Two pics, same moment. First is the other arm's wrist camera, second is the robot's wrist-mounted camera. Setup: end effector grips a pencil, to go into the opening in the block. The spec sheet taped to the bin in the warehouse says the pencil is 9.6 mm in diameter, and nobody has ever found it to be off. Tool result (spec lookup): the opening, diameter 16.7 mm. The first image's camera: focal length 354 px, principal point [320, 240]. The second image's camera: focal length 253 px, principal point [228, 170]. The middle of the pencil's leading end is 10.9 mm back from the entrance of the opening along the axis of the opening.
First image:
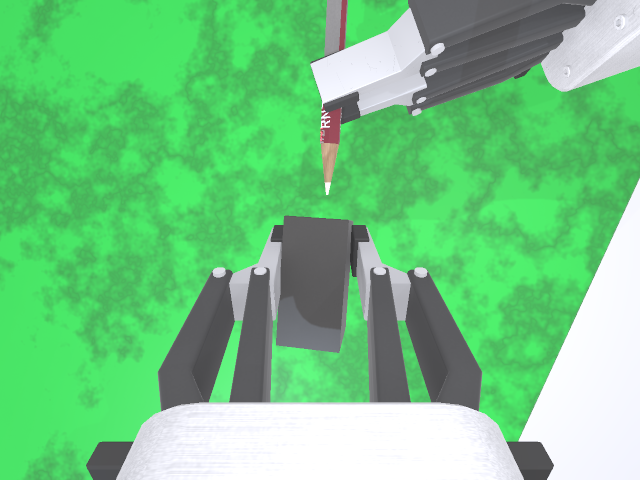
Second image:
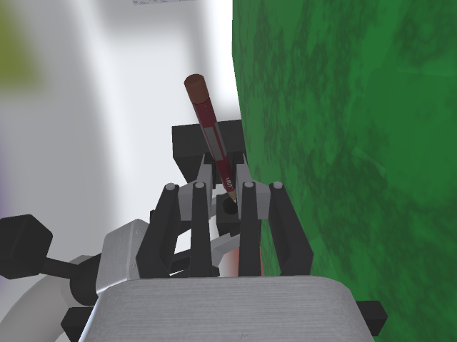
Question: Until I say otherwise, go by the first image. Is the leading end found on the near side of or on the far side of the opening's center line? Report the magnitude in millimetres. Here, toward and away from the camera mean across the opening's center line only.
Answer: 3.1 mm to the far side
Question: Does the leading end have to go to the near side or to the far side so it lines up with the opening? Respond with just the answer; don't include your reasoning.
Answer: near side
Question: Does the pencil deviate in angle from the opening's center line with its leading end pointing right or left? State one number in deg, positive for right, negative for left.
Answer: 1
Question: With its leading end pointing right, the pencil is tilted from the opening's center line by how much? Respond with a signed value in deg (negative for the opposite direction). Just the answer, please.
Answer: 1
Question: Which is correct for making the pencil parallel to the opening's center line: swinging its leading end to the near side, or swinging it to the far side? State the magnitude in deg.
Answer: 7° to the near side
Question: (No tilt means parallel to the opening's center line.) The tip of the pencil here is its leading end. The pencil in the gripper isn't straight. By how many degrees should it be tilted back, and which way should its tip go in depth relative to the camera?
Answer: 7°, tip toward the camera
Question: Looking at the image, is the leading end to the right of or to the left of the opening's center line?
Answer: right
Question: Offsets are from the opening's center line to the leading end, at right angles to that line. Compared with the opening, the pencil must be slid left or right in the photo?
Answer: Left
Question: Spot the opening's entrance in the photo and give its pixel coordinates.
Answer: [316, 217]
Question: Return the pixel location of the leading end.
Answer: [327, 194]
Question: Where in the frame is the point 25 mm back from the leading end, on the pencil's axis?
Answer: [330, 138]
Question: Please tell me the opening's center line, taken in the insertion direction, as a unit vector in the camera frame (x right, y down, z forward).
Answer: [-0.07, 1.00, 0.05]
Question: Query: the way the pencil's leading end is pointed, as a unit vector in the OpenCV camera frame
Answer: [-0.05, 0.98, 0.17]
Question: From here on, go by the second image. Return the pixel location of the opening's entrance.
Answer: [231, 205]
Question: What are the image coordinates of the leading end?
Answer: [235, 202]
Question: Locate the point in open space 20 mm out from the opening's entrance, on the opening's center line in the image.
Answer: [230, 192]
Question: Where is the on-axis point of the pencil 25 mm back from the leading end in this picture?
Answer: [229, 185]
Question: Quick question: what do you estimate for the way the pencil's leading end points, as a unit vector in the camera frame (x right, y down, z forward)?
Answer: [0.19, 0.60, 0.78]
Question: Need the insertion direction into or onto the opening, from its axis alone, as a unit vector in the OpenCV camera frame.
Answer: [0.07, 0.61, 0.79]
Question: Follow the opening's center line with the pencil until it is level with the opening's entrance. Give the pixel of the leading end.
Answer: [236, 208]
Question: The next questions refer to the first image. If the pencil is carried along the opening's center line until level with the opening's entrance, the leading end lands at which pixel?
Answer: [325, 218]
